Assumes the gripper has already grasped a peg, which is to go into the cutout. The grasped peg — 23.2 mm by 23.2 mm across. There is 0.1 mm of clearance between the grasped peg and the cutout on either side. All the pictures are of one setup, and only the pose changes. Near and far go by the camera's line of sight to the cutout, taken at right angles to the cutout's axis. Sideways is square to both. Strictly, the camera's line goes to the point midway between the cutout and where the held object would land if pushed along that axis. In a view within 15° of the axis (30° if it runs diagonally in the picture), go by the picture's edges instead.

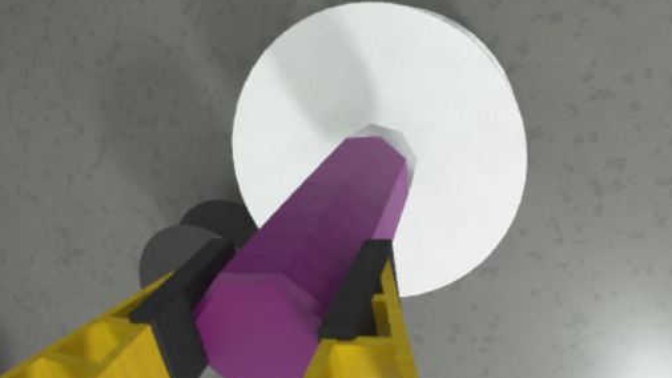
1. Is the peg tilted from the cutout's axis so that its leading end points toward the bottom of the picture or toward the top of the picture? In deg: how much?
up, 1°

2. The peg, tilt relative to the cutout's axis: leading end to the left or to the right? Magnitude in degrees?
left, 2°

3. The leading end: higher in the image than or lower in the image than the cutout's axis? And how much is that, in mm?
0 mm

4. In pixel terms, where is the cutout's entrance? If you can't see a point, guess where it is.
(377, 163)

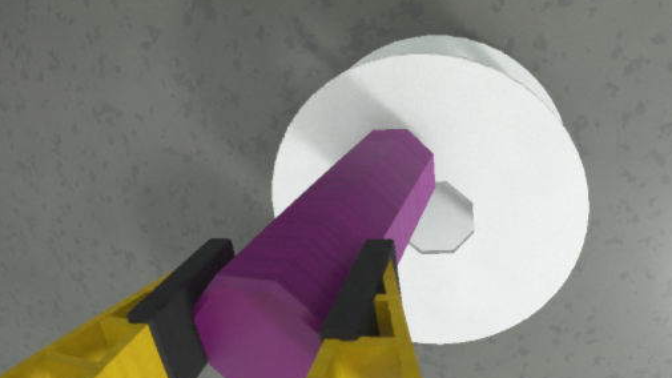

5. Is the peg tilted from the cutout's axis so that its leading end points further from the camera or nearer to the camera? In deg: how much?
further, 1°

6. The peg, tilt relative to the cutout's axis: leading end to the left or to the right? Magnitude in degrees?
right, 5°

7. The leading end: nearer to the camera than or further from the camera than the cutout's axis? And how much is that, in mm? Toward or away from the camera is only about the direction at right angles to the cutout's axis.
nearer, 12 mm

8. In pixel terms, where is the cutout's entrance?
(433, 219)

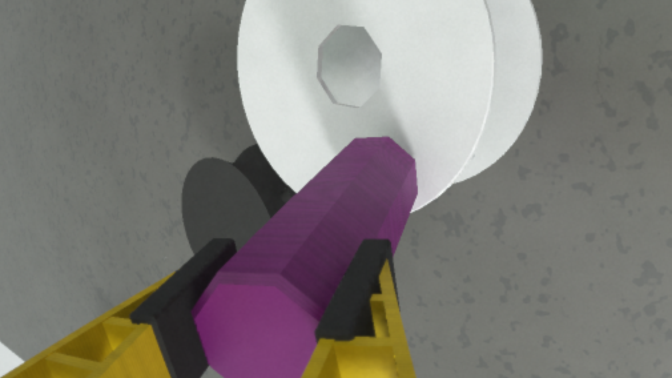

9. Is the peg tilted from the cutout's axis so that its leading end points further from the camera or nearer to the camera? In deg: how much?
further, 21°

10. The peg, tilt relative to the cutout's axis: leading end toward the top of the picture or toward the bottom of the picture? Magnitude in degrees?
up, 7°

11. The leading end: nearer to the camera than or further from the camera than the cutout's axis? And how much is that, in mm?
nearer, 4 mm

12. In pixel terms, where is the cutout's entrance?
(347, 66)

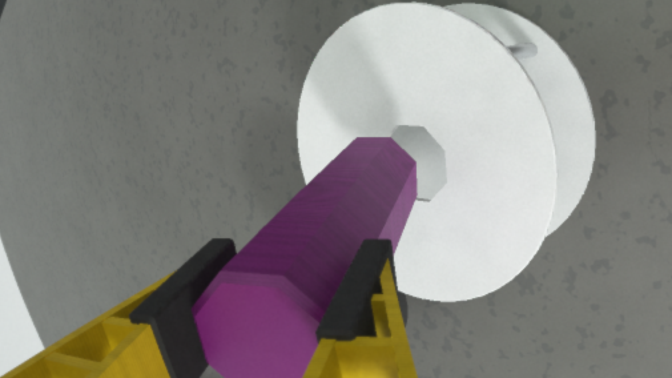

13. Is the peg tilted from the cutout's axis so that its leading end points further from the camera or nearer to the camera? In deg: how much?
further, 23°

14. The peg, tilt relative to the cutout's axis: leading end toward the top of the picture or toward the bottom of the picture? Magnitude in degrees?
up, 11°

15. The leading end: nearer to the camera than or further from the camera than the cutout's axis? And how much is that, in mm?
further, 2 mm

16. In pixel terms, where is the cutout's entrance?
(412, 163)

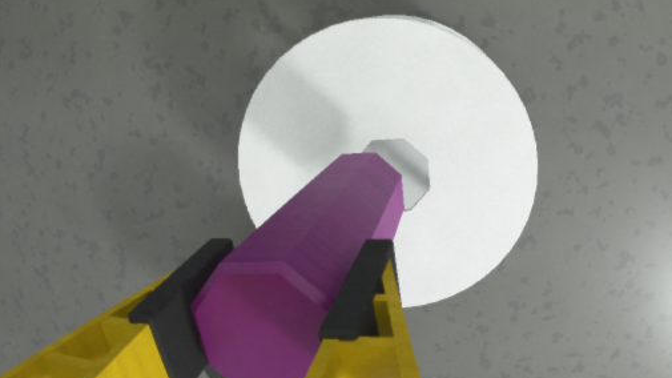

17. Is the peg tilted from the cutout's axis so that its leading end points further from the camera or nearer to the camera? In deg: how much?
further, 4°

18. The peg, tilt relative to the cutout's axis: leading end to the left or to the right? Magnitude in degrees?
right, 4°

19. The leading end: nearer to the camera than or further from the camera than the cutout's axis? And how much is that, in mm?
further, 3 mm

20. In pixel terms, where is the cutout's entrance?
(391, 176)

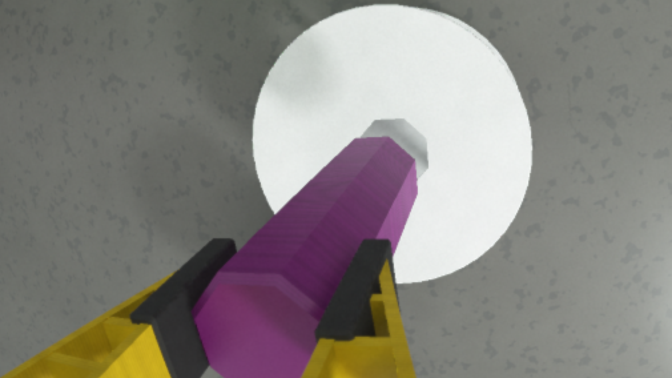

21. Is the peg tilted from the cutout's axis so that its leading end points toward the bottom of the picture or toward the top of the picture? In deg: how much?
0°

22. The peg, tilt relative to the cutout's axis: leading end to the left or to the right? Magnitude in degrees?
0°

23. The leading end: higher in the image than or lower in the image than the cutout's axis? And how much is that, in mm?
0 mm

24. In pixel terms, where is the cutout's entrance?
(392, 154)

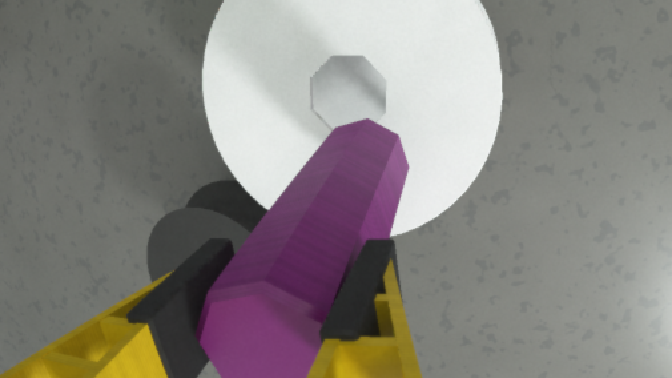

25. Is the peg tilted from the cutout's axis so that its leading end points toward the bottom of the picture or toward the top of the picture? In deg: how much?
up, 2°

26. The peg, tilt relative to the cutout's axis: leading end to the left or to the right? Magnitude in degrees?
left, 2°

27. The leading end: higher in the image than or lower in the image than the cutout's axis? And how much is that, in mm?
lower, 17 mm

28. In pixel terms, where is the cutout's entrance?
(347, 95)

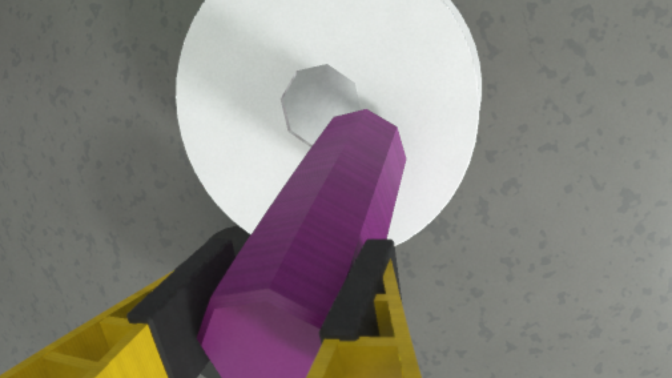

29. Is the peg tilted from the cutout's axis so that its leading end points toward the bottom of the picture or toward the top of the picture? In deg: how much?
up, 7°

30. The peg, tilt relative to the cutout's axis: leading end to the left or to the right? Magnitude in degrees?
left, 3°

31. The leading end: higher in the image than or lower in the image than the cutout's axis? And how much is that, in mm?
lower, 12 mm

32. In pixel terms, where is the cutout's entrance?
(320, 107)
